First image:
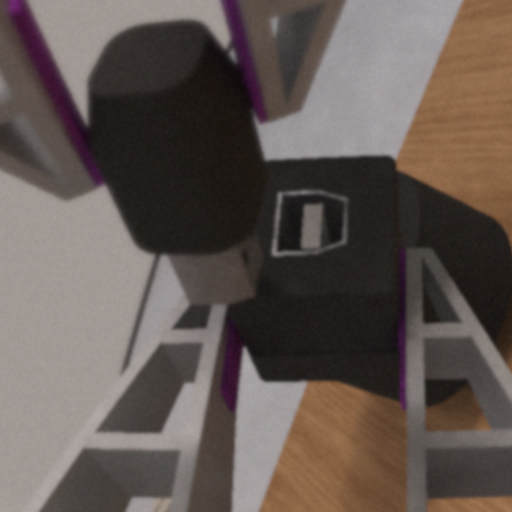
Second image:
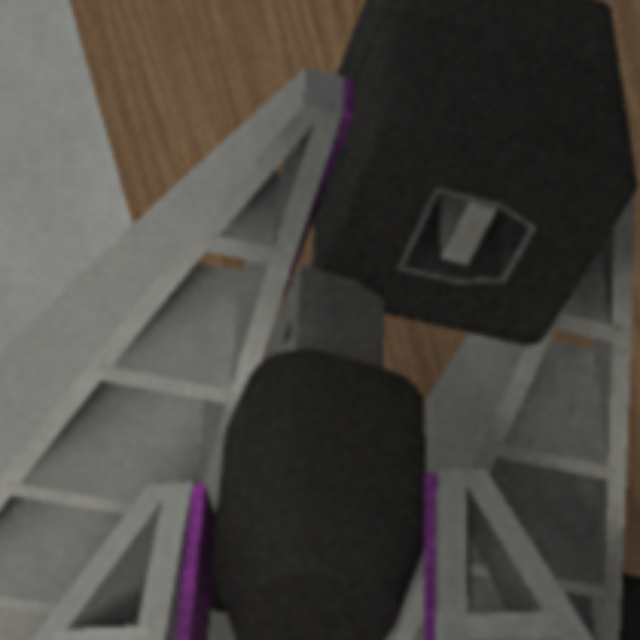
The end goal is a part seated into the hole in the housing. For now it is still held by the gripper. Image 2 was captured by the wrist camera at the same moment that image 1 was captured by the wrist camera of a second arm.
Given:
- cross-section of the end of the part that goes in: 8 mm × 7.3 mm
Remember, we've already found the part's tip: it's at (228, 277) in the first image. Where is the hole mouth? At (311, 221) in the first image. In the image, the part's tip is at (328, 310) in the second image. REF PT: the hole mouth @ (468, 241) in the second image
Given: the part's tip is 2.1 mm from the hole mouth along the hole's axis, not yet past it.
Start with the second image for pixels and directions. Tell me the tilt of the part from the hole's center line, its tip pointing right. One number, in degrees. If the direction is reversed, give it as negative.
0
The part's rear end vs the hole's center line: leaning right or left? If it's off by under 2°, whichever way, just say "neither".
neither
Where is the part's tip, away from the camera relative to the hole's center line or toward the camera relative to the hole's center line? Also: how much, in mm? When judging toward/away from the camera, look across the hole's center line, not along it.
5.8 mm away
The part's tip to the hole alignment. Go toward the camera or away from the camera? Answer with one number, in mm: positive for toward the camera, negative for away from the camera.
5.8
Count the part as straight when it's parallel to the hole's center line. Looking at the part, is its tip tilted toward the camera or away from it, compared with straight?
away
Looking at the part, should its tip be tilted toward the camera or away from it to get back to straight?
toward
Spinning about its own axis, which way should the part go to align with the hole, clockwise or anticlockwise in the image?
It should go anticlockwise.
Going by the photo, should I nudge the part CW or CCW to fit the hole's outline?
Nudge it 4° CCW.
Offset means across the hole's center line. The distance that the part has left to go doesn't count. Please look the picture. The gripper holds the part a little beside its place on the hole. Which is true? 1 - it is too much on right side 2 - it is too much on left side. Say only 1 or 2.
2
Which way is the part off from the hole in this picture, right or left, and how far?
Left, 10.9 mm
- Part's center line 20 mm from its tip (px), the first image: (179, 147)
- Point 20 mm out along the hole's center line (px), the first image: (284, 103)
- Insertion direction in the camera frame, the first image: [0.03, 0.48, 0.88]
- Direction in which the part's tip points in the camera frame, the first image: [0.05, 0.56, 0.83]
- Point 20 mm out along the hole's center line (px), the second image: (475, 446)
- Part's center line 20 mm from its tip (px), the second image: (320, 501)
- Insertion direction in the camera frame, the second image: [-0.03, -0.86, 0.50]
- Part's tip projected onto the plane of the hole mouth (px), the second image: (329, 291)
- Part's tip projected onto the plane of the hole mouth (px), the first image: (232, 287)
